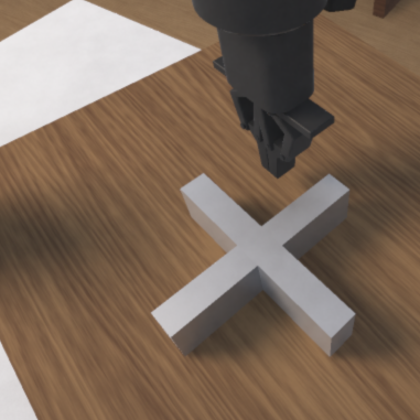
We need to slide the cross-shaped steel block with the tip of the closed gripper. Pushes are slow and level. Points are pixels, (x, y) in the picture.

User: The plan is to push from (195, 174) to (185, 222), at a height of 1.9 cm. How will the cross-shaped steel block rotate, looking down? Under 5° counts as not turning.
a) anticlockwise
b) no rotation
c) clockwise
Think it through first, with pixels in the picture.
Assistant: In the picture, it goes mostly down.
The center of mass is at (262, 258).
The push's line passes left of the center of mass.
Pushing down, left of the center of mass, turns it counterclockwise.
Answer: a
